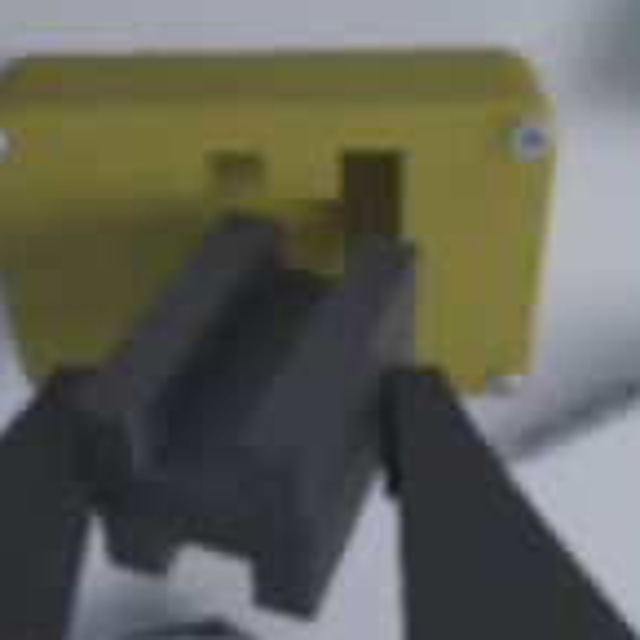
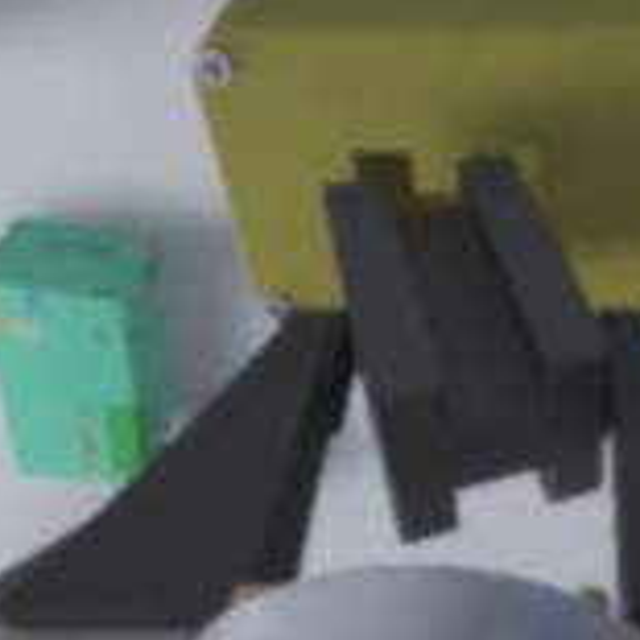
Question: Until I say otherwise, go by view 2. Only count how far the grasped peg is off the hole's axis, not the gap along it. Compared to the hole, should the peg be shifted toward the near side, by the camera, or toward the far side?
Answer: Toward the far side, 5 mm.
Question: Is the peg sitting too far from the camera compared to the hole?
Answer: No
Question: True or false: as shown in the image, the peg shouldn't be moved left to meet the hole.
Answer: True
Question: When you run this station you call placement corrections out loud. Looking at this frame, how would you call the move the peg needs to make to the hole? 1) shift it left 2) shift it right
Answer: 2
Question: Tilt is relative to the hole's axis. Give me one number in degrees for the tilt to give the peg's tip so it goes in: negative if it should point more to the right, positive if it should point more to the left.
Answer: -19°
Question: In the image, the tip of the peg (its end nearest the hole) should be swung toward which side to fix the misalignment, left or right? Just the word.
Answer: right
